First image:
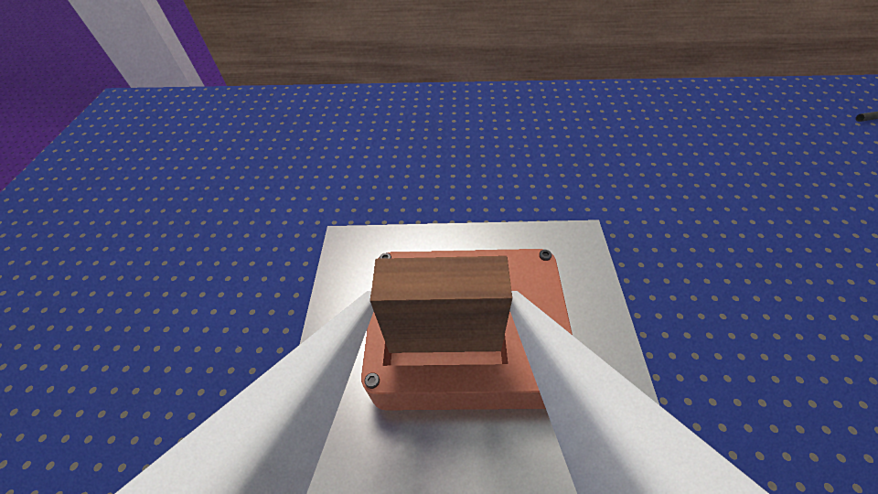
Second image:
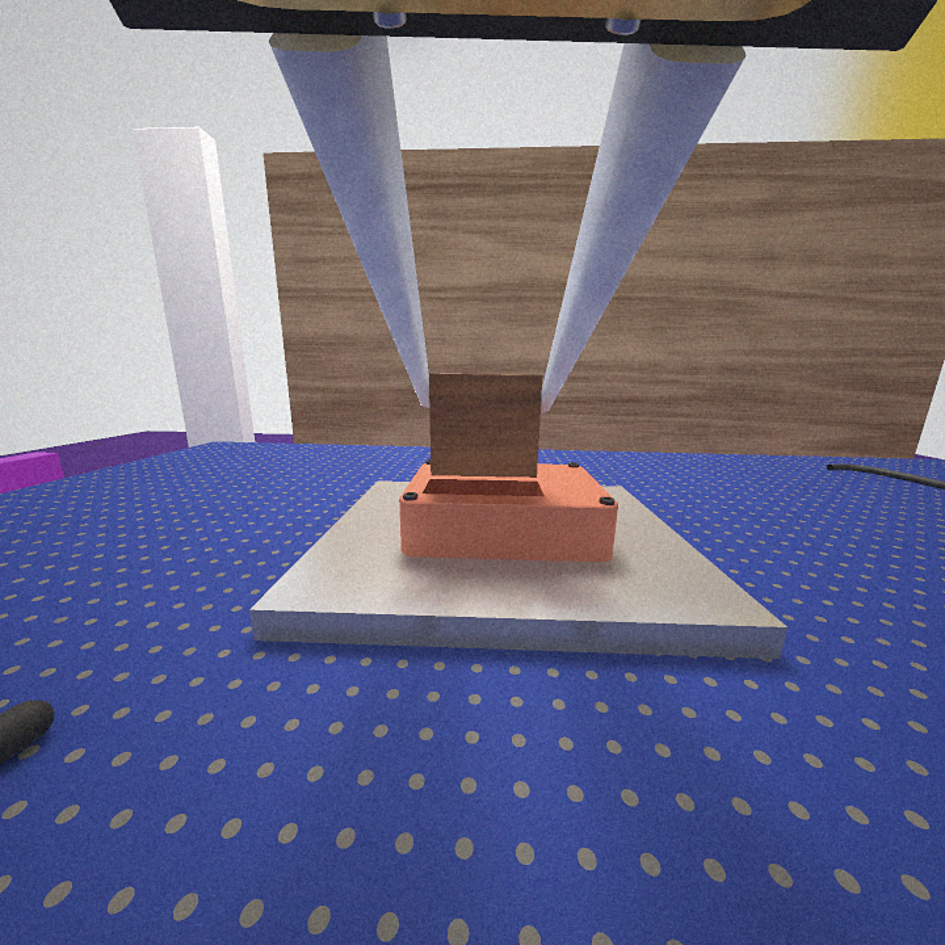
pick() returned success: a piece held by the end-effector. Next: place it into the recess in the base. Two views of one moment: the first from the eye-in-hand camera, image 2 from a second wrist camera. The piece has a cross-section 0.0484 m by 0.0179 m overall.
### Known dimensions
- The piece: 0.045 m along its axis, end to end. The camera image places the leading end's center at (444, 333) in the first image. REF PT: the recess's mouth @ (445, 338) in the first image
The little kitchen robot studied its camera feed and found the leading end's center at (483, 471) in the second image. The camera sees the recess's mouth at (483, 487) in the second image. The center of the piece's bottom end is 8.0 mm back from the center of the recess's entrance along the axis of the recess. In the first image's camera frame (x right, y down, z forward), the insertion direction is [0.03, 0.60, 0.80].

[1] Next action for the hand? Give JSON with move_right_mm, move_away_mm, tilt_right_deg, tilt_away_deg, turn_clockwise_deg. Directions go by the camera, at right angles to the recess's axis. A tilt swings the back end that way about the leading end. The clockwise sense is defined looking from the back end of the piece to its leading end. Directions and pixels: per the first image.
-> {"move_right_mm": -0.1, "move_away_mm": 1.2, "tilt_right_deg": 0, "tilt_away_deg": 0, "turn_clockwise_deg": 0}
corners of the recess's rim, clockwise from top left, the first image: (387, 315), (502, 313), (508, 364), (382, 365)
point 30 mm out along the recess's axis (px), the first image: (442, 306)
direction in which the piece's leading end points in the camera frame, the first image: [0.04, 0.60, 0.80]
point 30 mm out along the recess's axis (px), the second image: (484, 425)
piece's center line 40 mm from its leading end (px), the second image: (485, 386)
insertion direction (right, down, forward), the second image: [-0.01, 0.97, 0.25]
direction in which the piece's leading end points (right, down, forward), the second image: [-0.01, 0.97, 0.25]
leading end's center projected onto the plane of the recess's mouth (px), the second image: (483, 487)
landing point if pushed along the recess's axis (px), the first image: (445, 340)
